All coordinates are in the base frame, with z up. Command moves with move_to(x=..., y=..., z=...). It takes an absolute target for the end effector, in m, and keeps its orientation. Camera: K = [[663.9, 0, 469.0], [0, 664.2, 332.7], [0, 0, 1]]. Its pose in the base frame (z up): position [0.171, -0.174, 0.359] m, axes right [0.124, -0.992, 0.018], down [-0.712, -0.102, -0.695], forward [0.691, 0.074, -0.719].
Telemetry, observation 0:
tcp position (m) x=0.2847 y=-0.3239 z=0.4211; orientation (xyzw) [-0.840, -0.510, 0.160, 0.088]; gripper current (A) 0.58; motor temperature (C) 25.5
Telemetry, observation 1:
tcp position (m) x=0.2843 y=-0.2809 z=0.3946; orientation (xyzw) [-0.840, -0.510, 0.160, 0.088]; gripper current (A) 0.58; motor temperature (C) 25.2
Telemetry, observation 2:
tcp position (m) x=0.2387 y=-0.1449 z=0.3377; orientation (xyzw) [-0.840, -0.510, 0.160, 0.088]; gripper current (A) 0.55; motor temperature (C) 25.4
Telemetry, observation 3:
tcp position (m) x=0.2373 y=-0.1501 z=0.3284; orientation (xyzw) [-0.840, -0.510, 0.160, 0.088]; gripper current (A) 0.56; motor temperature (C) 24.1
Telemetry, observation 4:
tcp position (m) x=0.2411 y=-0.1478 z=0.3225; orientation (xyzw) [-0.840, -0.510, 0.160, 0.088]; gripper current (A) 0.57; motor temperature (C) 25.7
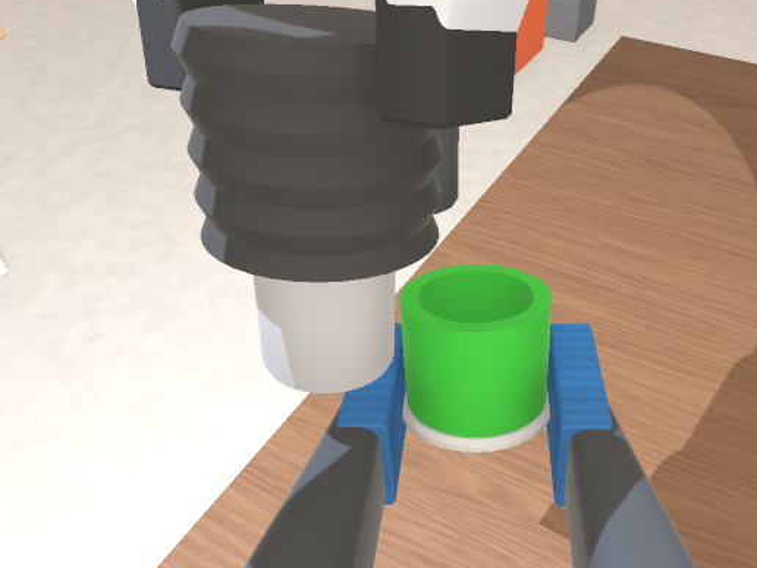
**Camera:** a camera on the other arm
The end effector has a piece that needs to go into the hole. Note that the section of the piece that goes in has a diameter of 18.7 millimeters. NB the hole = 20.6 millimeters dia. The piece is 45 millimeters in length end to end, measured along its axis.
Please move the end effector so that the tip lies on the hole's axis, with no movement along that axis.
move_to(x=0.2653, y=-0.1665, z=0.3167)
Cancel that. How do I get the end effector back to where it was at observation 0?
move_to(x=0.2847, y=-0.3239, z=0.4211)
